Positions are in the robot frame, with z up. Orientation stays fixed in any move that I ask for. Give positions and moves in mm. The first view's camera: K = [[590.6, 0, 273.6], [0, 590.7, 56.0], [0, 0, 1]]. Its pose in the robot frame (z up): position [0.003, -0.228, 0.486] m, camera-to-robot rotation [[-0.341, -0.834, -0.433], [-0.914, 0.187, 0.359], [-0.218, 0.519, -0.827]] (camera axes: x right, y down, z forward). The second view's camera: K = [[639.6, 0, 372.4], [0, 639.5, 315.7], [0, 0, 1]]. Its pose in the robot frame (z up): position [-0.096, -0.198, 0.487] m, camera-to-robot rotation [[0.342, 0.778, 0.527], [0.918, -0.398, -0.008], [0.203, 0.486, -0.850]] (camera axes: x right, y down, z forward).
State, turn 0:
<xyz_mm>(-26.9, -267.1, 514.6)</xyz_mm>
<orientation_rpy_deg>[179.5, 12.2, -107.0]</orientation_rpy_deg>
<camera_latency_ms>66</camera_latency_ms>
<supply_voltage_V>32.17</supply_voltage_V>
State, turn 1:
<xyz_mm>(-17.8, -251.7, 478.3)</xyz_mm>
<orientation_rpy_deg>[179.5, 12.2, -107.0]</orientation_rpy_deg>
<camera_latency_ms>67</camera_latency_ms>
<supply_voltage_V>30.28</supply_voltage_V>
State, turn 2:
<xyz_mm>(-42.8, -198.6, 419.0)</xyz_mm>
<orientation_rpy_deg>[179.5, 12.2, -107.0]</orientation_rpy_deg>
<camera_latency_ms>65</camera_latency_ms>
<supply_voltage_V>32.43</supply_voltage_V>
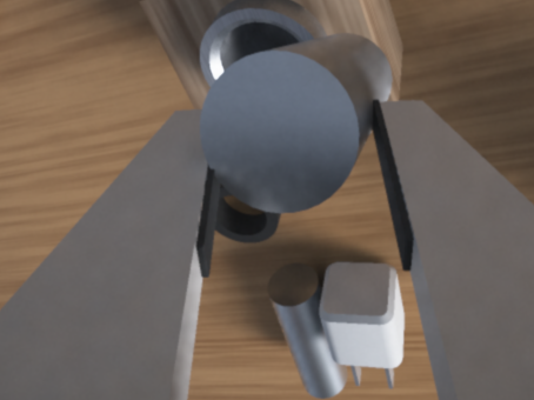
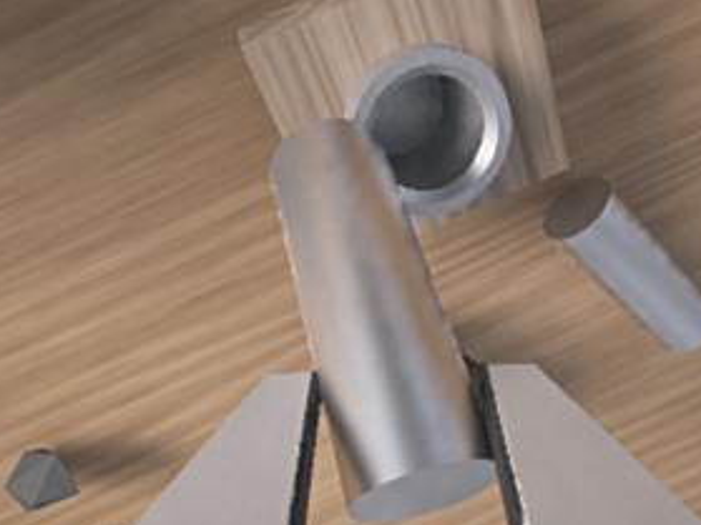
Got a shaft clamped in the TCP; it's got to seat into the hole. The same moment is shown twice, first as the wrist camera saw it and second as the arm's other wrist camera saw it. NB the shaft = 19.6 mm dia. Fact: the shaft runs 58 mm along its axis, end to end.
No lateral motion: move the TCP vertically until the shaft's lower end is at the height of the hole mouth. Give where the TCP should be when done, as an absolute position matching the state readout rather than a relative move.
(-42.8, -198.6, 414.4)

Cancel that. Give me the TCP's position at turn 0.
(-26.9, -267.1, 514.6)
